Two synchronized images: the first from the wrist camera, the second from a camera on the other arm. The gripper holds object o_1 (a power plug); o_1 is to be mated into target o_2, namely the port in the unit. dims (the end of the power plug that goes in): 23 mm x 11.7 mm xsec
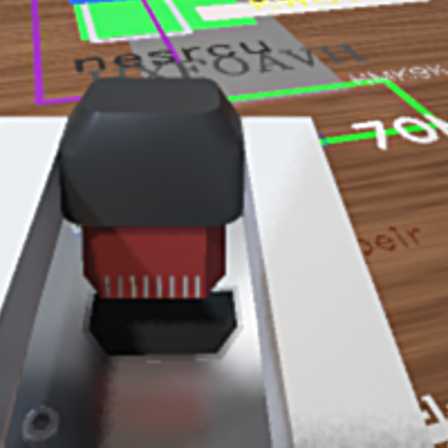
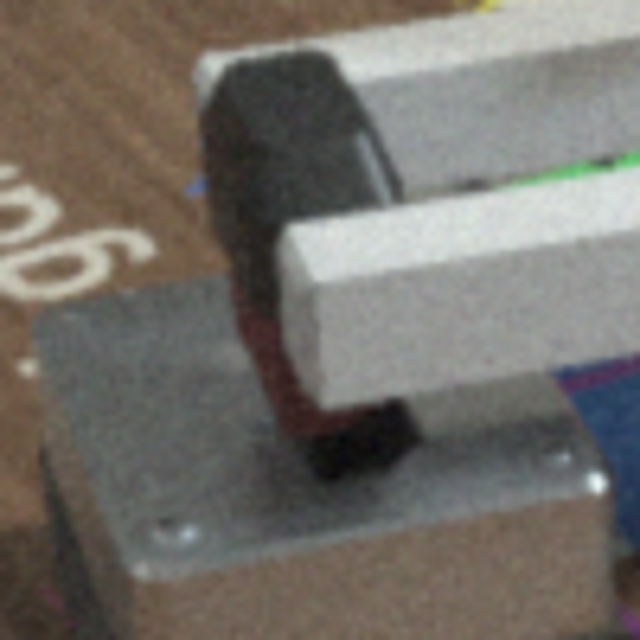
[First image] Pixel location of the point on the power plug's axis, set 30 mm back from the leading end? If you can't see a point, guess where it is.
(152, 100)
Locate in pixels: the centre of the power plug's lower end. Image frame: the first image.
(154, 270)
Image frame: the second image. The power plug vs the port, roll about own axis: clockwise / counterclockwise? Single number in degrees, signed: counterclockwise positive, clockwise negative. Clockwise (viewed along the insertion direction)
-1
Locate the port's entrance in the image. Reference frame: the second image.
(346, 413)
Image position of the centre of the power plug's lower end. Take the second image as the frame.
(314, 372)
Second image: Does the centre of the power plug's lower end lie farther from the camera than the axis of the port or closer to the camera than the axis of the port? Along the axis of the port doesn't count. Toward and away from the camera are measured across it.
Closer
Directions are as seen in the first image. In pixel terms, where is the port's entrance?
(163, 321)
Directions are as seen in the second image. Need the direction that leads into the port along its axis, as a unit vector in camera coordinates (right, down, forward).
[0.05, 0.84, 0.54]
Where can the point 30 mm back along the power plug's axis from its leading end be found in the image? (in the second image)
(295, 106)
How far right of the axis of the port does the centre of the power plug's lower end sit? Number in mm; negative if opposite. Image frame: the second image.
-3
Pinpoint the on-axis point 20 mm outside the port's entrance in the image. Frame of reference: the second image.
(335, 243)
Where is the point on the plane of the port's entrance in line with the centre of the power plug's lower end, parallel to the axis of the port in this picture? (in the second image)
(318, 426)
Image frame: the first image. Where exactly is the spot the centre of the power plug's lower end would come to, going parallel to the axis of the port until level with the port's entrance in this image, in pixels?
(155, 305)
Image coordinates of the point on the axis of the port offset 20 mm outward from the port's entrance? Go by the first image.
(162, 210)
